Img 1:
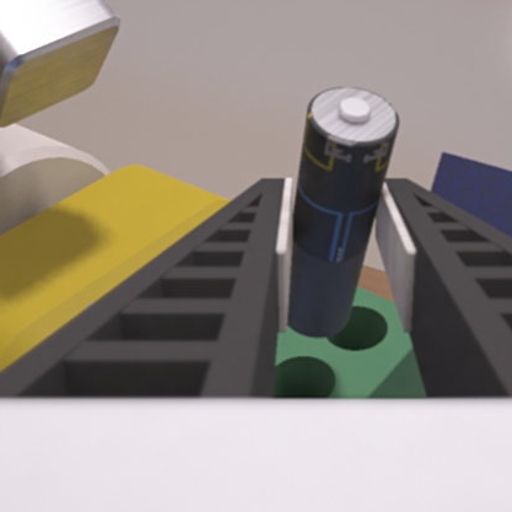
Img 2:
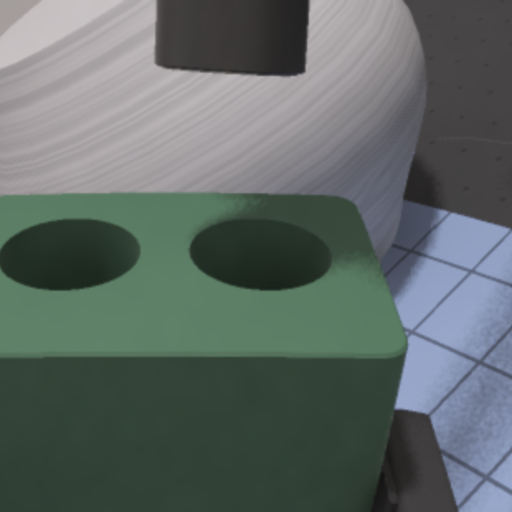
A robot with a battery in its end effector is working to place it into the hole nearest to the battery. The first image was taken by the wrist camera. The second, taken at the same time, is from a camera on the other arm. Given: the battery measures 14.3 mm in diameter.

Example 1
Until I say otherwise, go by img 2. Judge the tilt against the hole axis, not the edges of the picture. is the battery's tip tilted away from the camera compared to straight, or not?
no

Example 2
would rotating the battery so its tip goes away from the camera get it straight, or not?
yes

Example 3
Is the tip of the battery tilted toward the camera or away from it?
toward

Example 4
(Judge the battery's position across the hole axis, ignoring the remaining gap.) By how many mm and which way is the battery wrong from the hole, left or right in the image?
4.0 mm left

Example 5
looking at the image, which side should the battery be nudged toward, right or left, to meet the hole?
right

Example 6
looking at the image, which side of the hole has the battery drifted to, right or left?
left

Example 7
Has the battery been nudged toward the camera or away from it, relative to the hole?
Away from it
